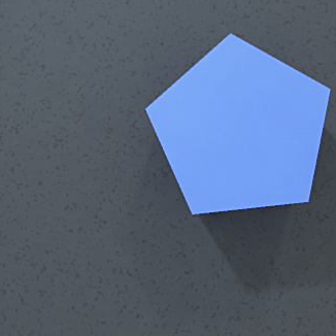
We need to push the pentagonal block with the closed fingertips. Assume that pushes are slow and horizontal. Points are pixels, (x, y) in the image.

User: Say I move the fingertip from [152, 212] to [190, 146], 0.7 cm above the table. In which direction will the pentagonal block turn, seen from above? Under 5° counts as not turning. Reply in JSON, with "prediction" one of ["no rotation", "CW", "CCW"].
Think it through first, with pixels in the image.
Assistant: In the image, it goes mostly up.
The center of mass is at [239, 136]. Projected to the push's height, it's at [237, 140].
The push's line passes left of the center of mass.
Pushing up, left of the center of mass, turns it clockwise.
Answer: {"prediction": "CW"}
